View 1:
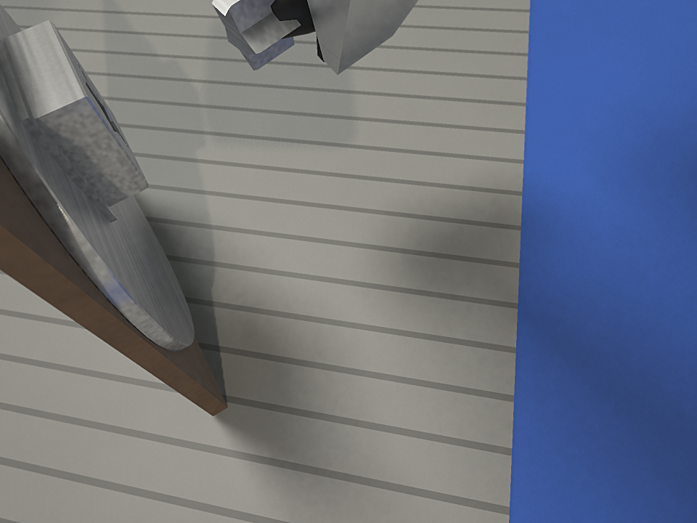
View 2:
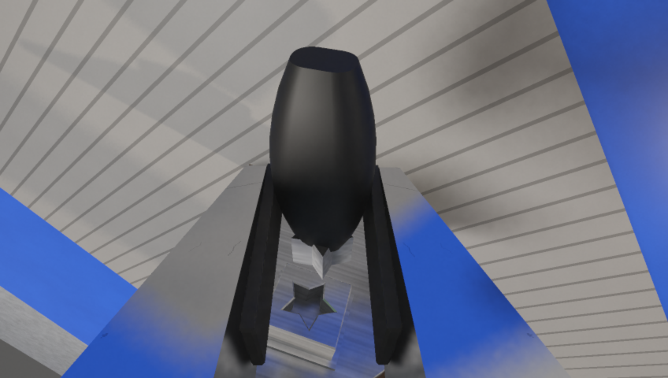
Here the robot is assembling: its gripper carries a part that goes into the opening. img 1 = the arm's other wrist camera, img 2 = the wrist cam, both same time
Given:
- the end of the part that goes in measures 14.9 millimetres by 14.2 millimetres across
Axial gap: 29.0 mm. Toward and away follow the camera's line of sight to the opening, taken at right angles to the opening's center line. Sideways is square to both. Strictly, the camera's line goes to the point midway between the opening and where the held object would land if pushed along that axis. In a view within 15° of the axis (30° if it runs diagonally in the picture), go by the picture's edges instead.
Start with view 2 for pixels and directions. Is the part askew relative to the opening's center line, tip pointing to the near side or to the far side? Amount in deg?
far side, 4 degrees

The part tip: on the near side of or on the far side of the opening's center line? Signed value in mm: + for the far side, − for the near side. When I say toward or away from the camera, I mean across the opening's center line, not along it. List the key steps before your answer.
View 2: tip at (321, 254), opening at (309, 302)
View 1: tip at (235, 36), opening at (102, 107)
Let g be the gap along the axis, d the offset away from view 2's camera, and s the offset to the right in view 2
s ≈ 0.0 mm
In view 2 it looks 12.4 mm out along the axis: 0.5 g + 0.87 d = 12.4
In view 1 it looks 28.8 mm out along the axis: 1.0 g + 0.05 d - 0.05 s = 28.8
Solving: g = 28.9 mm, d = -2.4 mm
Answer: -2.4

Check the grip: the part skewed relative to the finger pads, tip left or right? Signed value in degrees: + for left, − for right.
0

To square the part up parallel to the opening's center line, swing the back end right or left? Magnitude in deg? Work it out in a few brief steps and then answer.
Tip at (321, 254)
50 mm back along its center line: (323, 82)
If it were straight, that would be at (368, 80)
The difference has a component of 42.1 px left
At about 5.95 px/mm, that's 42.1 / 5.95 = 7.1 mm
Its back end leans asin(7.1 / 50) = 8° that way, so its tip points right
Answer: right, 8 degrees
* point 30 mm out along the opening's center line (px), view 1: (243, 44)
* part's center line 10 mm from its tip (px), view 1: (275, 9)
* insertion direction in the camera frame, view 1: [-0.86, 0.48, -0.18]
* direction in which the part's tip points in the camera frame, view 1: [-0.77, 0.61, -0.17]
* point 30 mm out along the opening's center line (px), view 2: (324, 245)
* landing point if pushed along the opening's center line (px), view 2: (307, 308)
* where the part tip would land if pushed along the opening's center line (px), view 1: (96, 98)

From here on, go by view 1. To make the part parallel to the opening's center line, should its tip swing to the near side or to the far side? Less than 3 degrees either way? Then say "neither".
far side

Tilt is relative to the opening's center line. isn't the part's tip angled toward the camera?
yes
